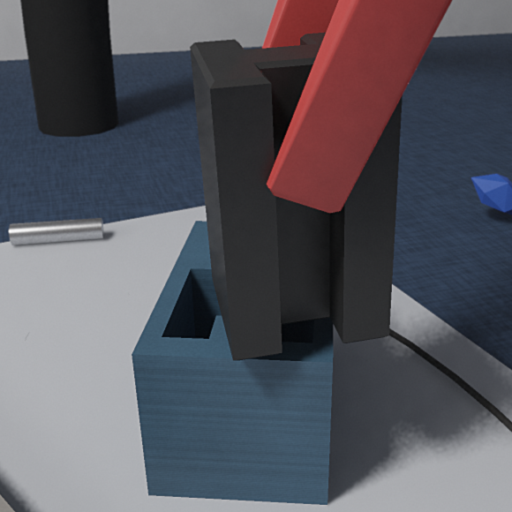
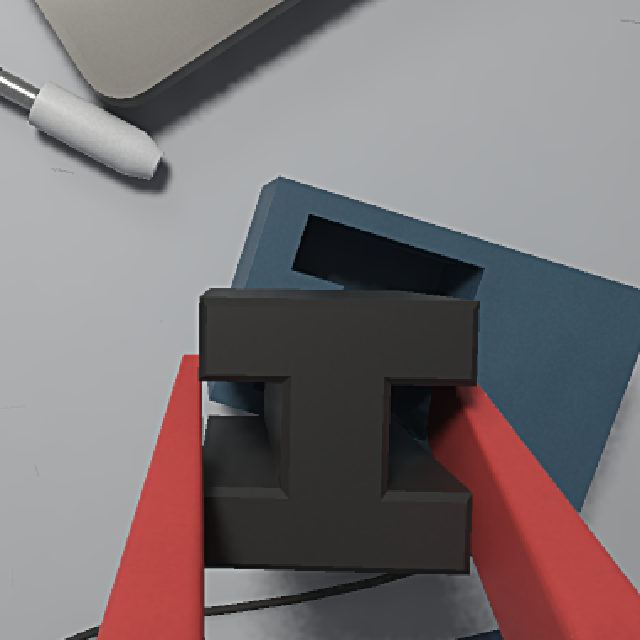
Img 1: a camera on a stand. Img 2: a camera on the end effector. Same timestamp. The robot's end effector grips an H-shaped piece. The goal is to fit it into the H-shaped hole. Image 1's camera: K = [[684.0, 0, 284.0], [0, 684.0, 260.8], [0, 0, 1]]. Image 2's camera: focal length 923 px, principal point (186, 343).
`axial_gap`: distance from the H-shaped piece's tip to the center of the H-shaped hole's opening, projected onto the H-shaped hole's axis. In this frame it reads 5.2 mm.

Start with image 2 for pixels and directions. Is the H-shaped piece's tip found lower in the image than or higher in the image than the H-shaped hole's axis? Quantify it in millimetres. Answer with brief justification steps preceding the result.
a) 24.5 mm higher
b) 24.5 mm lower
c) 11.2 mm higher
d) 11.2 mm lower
Leading end at (300, 381), H-shaped hole at (367, 329)
Gap along the axis ≈ 5.2 mm
Pushed straight in, it lands at (297, 377)
Its miss has a component of 48.3 px toward the bottom of the picture
Scale that way ≈ 4.33 px/mm
Offset = 48.3 / 4.33 = 11.2 mm
Answer: d

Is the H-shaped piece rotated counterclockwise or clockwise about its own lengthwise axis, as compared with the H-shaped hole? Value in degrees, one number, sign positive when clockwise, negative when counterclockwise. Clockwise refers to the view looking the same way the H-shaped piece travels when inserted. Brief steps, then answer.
Across its leading end, its midline runs from (214, 379) to (387, 382)
Matched to the H-shaped hole, that would run from (218, 355) to (383, 406)
So it's rolled about 16° counterclockwise
Answer: -16

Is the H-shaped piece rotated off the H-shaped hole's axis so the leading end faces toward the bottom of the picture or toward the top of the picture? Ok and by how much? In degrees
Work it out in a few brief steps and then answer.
Leading end at (300, 381)
50 mm back along its center line: (322, 416)
If it were straight, that would be at (335, 428)
The difference has a component of 12.2 px toward the top of the picture
At about 5.77 px/mm, that's 12.2 / 5.77 = 2.1 mm
Its tail end leans asin(2.1 / 50) = 2° that way, so its leading end points toward the bottom of the picture
Answer: Down, 2°

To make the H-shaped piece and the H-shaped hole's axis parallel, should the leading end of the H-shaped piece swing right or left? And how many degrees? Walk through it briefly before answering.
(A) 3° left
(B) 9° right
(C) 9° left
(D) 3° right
Leading end at (300, 381)
50 mm back along its center line: (322, 416)
If it were straight, that would be at (335, 428)
The difference has a component of 13.0 px left
At about 5.88 px/mm, that's 13.0 / 5.88 = 2.2 mm
Its tail end leans asin(2.2 / 50) = 3° that way, so its leading end points right
Answer: A

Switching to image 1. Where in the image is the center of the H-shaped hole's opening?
(245, 302)

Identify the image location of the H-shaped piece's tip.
(294, 308)

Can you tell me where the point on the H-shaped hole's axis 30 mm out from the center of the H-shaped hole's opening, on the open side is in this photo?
(243, 209)

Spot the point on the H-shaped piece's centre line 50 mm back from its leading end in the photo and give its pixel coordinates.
(289, 138)

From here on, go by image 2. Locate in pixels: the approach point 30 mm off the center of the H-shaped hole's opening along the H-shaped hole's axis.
(397, 345)

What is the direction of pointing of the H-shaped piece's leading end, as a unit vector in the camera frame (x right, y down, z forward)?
[0.05, -0.08, 1.00]

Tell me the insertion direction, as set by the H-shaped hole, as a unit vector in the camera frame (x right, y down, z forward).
[0.00, -0.12, 0.99]

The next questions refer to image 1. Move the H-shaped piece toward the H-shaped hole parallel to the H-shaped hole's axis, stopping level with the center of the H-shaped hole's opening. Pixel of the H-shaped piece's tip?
(294, 324)
